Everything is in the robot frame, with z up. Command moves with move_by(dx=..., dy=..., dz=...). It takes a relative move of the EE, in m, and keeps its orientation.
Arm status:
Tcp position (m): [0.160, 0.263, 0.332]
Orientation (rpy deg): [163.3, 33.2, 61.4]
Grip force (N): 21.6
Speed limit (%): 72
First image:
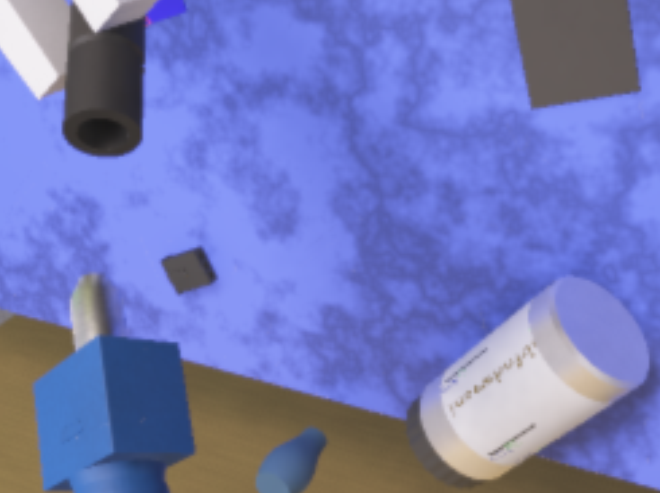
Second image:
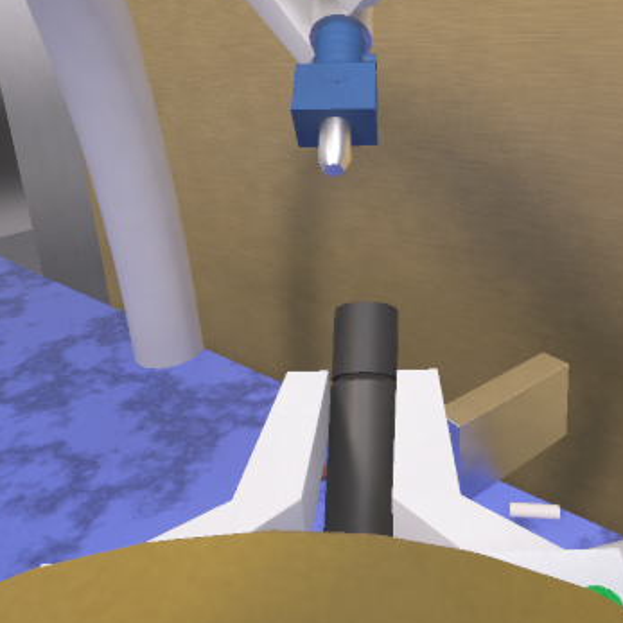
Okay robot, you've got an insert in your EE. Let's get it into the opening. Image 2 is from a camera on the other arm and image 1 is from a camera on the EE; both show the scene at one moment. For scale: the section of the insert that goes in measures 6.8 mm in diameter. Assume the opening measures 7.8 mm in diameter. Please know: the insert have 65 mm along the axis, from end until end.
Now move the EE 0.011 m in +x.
move_by(dx=0.011, dy=0.000, dz=0.000)
